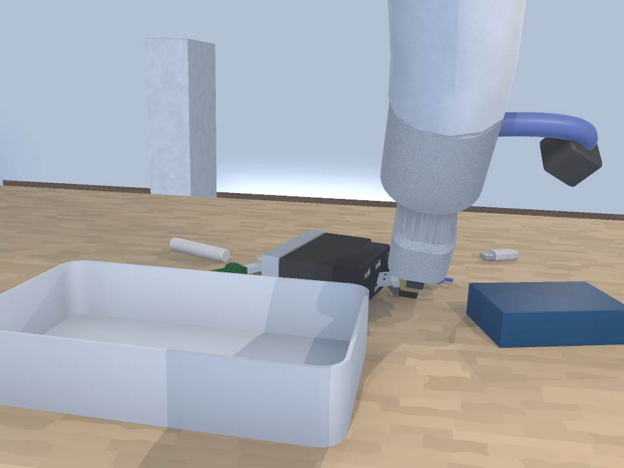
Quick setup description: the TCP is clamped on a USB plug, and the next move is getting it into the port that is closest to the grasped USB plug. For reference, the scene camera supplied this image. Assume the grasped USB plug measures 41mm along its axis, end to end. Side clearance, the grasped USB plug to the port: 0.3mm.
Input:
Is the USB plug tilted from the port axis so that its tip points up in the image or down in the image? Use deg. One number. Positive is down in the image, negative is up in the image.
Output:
13

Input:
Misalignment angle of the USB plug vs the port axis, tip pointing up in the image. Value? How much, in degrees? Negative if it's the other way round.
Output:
-13

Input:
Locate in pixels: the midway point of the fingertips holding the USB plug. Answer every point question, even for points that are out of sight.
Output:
[409, 281]

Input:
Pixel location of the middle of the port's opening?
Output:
[367, 273]

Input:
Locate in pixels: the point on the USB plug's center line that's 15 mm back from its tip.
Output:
[397, 277]

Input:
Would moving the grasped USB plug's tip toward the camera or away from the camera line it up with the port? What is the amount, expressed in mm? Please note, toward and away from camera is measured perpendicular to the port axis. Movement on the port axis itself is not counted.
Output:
Hard to tell from this view: probably between 2.0 mm toward and 10.0 mm away. A closer look or another angle would help.

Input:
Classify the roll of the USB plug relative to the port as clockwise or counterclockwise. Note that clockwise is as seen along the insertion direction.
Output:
counterclockwise

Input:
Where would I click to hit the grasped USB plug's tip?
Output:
[378, 279]

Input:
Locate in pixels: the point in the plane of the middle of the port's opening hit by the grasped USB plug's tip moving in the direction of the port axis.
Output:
[364, 277]

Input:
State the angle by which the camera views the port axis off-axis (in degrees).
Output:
73°

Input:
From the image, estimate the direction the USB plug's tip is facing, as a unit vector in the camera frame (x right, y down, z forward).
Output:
[-0.91, 0.11, 0.41]

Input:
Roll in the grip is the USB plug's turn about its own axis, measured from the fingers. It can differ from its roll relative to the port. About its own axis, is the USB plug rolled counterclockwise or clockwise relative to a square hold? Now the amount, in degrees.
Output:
Can't tell exactly from this view: probably between 17° clockwise and 14° counterclockwise. I'd look again from closer, or from another side.

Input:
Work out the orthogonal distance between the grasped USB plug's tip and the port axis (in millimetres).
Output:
6.8 mm

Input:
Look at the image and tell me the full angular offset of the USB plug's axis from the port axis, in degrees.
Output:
14°
